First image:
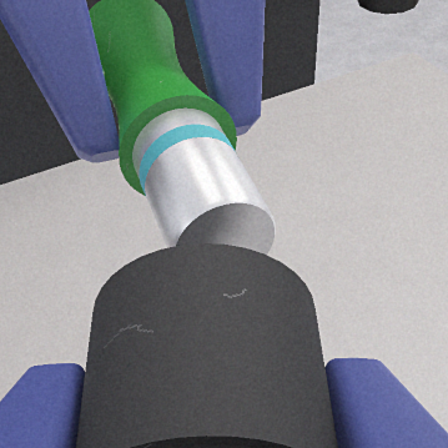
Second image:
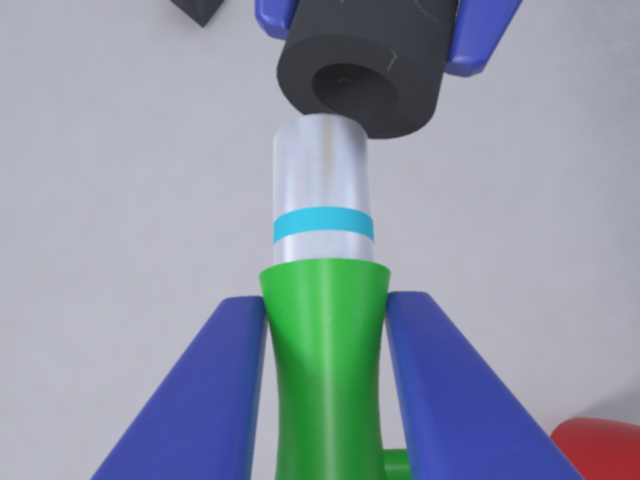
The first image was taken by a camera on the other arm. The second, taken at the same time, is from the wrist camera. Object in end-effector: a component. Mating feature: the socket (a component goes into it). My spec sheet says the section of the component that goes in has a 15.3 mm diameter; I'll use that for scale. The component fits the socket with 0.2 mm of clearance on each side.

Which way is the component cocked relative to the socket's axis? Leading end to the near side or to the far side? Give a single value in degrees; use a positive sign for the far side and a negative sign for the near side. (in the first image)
-1
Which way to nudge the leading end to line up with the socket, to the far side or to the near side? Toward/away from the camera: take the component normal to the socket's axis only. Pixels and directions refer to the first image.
Far side
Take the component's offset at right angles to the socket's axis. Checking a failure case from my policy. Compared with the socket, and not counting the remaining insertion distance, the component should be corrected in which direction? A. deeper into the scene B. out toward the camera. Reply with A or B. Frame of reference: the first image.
A
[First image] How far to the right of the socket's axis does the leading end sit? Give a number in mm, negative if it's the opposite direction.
3.2
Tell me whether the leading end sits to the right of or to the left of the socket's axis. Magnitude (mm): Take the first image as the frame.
Right, 3.2 mm
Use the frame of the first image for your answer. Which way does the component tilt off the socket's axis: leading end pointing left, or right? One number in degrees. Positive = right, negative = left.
16
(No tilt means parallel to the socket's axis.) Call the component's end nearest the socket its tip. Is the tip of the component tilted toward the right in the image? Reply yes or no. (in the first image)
yes
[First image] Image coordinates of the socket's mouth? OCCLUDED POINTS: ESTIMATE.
[204, 322]
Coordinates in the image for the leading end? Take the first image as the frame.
[225, 245]
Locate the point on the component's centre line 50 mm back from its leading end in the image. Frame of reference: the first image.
[140, 72]
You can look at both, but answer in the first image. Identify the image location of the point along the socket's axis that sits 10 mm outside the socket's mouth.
[203, 266]
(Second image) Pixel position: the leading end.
[320, 137]
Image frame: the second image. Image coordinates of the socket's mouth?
[354, 93]
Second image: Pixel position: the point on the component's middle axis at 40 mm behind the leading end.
[328, 391]
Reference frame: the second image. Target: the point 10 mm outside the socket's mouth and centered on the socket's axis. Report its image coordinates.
[340, 141]
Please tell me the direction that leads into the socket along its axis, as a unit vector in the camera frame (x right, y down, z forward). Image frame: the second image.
[0.25, -0.90, 0.36]
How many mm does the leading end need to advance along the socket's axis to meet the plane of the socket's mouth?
11.5 mm
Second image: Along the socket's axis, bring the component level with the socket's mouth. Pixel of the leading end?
[337, 80]
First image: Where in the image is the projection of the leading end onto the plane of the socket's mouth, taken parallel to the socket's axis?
[228, 309]
